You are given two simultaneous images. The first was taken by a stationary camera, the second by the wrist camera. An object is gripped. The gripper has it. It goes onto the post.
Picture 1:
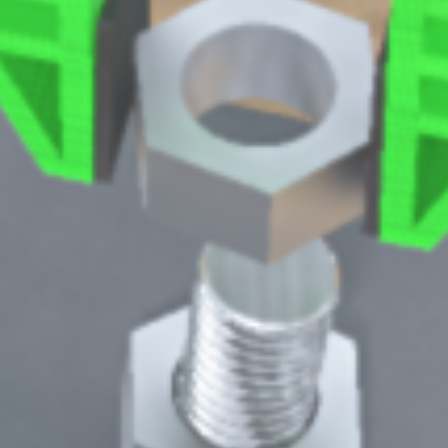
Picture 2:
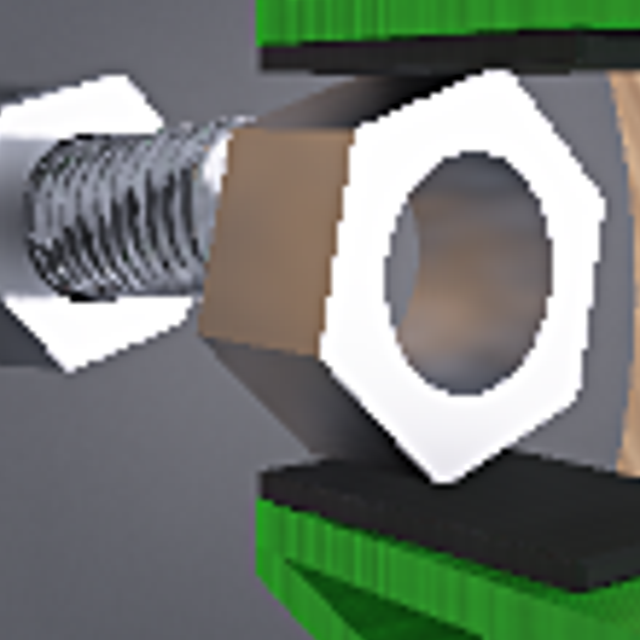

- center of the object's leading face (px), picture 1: (254, 159)
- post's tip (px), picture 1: (270, 270)
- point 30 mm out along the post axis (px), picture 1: (322, 20)
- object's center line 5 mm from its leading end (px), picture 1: (256, 115)
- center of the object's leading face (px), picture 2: (338, 258)
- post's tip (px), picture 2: (265, 206)
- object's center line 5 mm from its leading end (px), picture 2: (414, 266)
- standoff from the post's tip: 8.4 mm
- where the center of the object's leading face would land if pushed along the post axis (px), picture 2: (226, 261)
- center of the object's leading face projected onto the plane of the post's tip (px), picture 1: (240, 227)
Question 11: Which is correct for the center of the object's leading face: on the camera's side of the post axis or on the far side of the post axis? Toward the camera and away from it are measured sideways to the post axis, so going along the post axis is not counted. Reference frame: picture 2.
camera's side
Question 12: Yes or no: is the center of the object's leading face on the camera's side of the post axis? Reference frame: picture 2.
yes
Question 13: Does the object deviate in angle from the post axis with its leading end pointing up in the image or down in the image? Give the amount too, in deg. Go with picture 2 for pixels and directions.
5.3° up
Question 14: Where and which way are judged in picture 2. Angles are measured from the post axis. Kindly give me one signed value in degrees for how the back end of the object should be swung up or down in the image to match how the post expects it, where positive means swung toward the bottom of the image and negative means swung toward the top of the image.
-5.3°
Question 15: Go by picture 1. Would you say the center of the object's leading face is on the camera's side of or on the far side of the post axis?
far side
